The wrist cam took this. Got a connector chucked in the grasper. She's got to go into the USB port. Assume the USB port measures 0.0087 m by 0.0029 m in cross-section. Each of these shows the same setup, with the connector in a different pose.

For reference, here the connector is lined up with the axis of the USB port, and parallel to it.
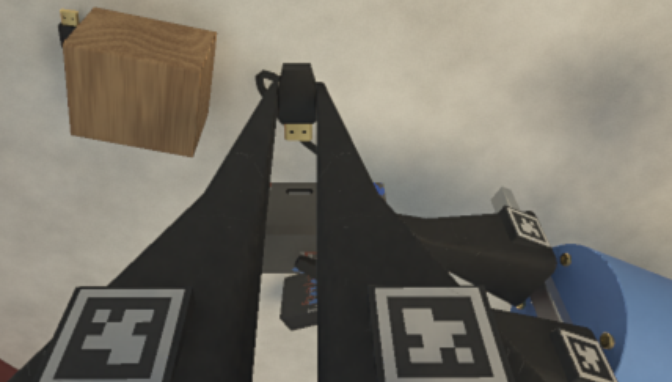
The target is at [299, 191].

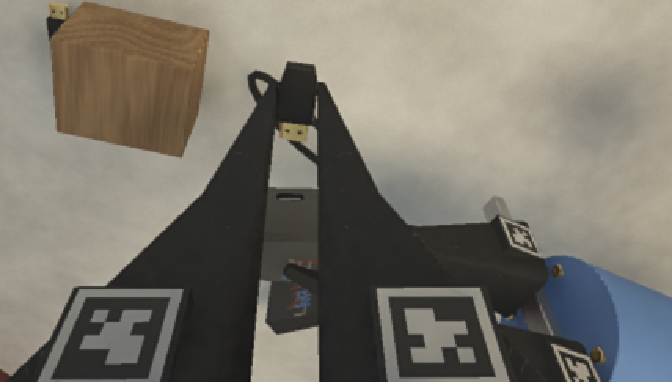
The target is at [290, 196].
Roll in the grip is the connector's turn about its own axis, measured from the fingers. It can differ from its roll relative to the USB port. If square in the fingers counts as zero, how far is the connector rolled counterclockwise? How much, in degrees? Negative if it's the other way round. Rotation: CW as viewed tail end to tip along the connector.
-5.5

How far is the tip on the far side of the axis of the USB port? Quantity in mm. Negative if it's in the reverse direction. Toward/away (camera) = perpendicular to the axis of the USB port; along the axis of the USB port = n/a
4

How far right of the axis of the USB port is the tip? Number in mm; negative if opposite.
1
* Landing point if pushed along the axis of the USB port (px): [292, 187]

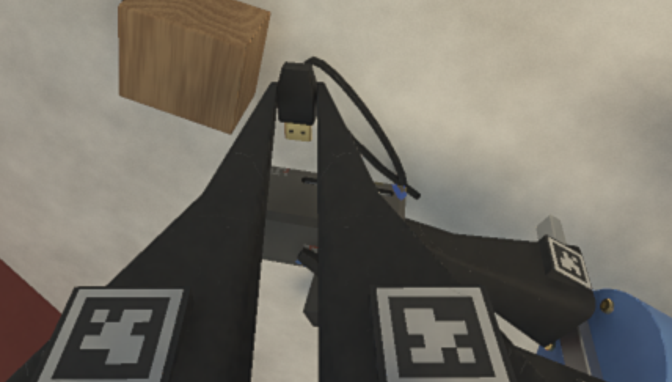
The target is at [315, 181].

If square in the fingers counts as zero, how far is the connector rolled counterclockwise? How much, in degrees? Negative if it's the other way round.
-12.1

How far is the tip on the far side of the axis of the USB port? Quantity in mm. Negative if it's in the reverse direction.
5

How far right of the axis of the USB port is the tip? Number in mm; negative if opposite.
-6
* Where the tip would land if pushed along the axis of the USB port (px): [297, 170]

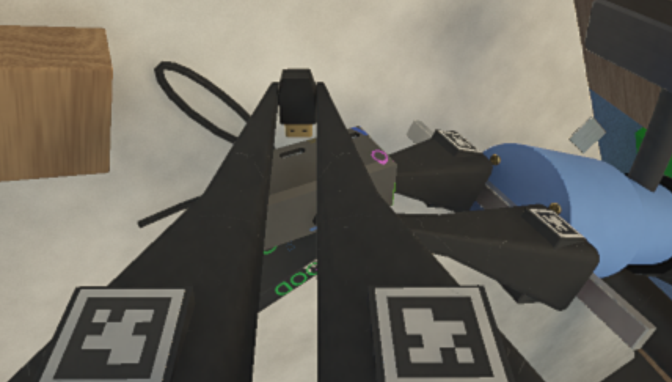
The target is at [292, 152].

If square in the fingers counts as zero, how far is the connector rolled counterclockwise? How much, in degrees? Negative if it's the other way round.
0.0

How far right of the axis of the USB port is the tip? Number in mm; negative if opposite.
2
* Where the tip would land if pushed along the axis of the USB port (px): [299, 152]

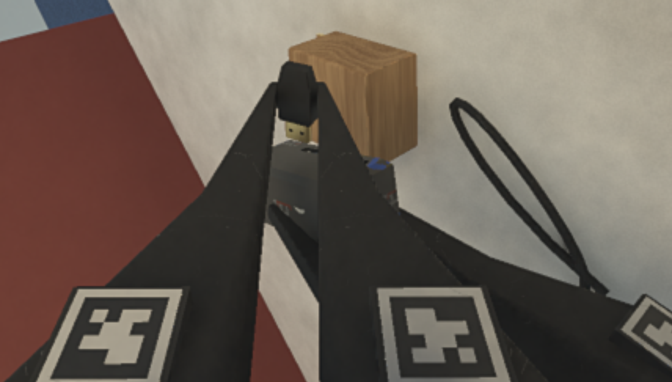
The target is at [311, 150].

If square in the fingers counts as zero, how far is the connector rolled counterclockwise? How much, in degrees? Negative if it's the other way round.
-25.0

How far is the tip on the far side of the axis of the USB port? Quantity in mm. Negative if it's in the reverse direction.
-2

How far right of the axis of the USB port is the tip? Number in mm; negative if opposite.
-3
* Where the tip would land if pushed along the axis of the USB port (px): [301, 155]

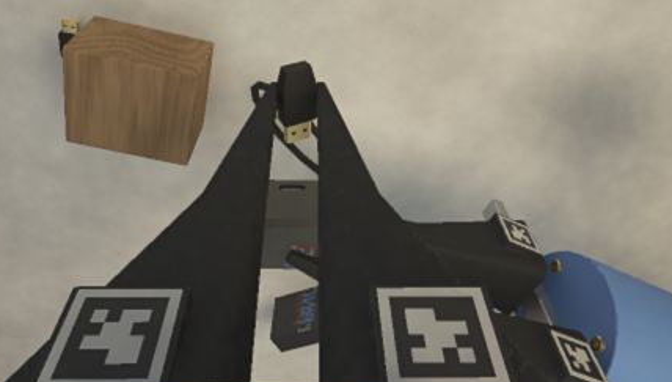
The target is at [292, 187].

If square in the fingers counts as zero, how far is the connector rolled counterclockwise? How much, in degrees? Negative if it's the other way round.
26.9

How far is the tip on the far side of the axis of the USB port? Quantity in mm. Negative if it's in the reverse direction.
-4

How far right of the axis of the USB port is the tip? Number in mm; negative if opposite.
2
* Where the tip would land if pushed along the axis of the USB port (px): [297, 194]

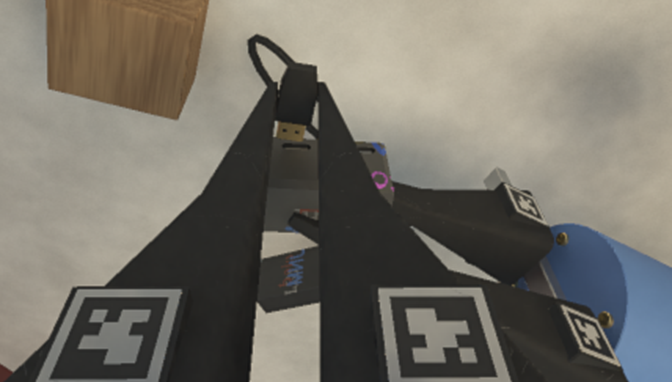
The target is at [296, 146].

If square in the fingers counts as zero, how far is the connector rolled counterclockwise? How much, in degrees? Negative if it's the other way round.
0.0

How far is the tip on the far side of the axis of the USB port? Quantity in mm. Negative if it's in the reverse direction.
1

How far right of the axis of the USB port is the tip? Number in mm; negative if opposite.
-2
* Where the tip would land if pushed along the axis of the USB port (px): [289, 144]

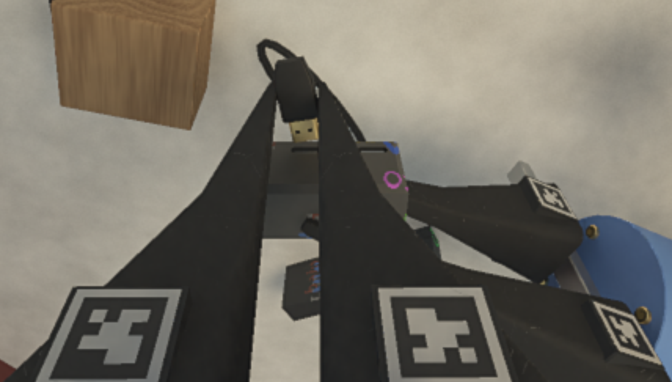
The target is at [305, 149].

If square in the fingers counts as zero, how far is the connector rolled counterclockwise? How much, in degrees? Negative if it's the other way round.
-4.1

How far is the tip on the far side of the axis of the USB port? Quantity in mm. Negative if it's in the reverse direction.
2

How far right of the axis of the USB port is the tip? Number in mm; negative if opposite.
0
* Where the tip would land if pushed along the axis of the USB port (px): [306, 145]
